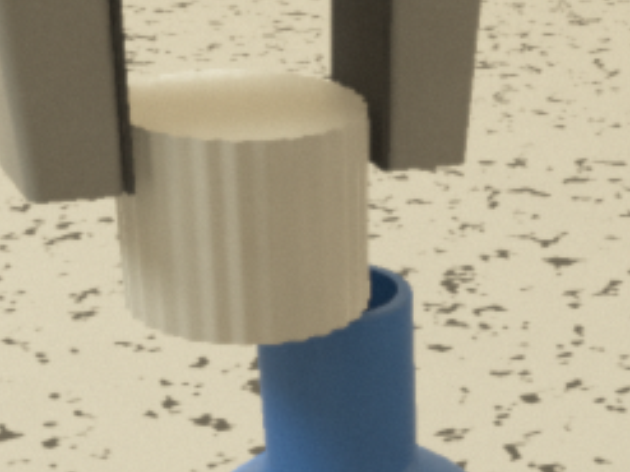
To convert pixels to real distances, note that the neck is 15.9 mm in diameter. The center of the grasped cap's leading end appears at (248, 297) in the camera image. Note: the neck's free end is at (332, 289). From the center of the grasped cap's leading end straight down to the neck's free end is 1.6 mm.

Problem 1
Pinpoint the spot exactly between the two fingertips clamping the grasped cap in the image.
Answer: (239, 162)
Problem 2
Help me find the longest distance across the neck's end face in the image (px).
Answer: 160 px
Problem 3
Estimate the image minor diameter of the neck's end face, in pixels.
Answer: 62 px
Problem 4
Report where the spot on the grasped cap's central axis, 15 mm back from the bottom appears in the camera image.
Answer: (240, 142)
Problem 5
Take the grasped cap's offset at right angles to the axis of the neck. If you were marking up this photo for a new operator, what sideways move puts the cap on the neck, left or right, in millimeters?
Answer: Right, 8 mm
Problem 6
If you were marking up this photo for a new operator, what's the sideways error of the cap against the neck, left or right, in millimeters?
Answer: Left, 8 mm
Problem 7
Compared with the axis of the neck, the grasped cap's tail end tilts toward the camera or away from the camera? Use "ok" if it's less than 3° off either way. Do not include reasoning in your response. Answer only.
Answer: ok
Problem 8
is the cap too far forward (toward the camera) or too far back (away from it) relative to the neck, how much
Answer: too far forward, 5 mm
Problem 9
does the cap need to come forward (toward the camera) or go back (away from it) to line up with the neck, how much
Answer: back, 5 mm
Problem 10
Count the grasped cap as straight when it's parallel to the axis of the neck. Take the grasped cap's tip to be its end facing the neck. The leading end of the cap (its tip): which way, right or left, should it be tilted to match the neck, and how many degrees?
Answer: Right, 2°
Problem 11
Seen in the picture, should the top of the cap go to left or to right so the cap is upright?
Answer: left
